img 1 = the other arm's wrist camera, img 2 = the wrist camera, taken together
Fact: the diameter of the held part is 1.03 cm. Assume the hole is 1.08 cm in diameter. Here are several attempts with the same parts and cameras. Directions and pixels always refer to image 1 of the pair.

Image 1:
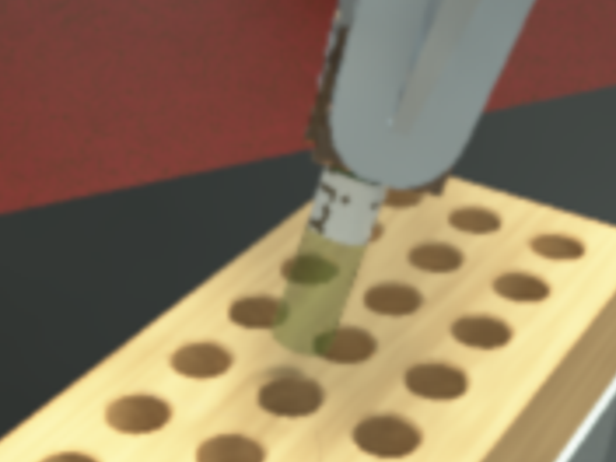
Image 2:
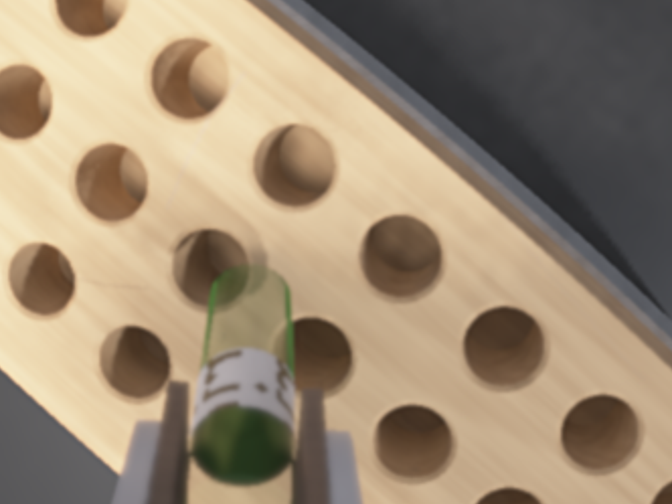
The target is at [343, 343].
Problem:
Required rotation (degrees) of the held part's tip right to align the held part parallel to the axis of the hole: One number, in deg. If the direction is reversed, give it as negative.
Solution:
14
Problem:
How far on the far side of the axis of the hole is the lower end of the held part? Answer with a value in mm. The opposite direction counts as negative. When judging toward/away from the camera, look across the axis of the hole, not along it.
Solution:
-8.6
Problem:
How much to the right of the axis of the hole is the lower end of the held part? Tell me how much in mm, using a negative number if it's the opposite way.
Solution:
-7.6
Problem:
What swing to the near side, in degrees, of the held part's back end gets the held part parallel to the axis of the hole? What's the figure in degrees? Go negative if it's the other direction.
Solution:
15

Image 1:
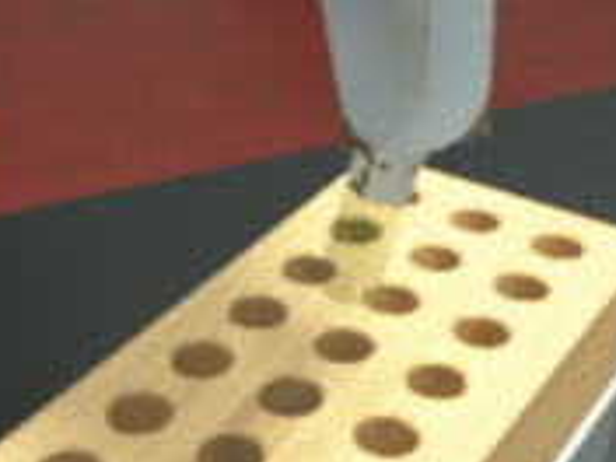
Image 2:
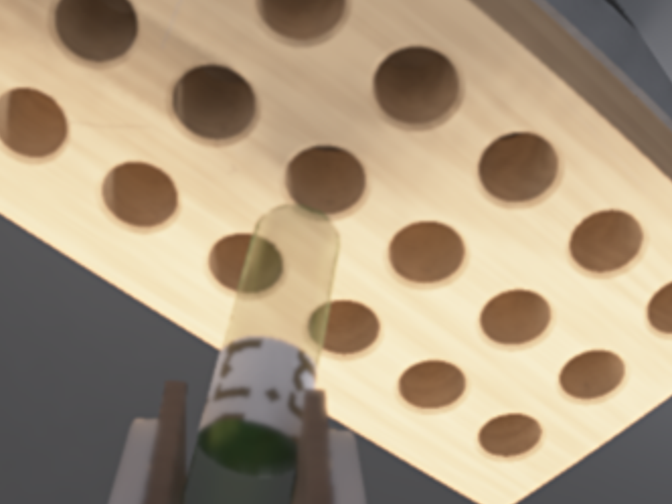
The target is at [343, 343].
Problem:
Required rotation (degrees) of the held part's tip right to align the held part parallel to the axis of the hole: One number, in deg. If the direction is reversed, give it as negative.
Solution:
11
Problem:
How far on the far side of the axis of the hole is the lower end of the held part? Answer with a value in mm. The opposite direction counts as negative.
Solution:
-2.8
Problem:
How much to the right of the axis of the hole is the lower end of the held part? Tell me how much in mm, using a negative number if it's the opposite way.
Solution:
-0.5
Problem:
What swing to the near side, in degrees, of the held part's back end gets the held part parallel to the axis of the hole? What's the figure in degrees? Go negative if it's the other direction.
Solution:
-3
